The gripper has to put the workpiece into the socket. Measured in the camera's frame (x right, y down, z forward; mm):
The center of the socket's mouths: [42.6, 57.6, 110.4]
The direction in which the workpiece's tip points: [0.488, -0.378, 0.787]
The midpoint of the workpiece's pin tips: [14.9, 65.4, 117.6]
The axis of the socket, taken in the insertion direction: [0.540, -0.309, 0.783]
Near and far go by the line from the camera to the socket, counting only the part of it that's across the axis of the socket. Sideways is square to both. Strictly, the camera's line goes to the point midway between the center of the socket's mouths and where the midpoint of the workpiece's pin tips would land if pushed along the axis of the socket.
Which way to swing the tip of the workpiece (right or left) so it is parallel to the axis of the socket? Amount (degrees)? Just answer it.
4.1° right

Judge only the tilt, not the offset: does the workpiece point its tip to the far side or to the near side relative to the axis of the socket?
near side

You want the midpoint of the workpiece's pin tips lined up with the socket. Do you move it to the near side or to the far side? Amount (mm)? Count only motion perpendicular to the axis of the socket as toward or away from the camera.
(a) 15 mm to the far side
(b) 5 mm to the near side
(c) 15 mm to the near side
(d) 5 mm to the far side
c

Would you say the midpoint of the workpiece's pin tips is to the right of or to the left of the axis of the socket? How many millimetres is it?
23 mm left
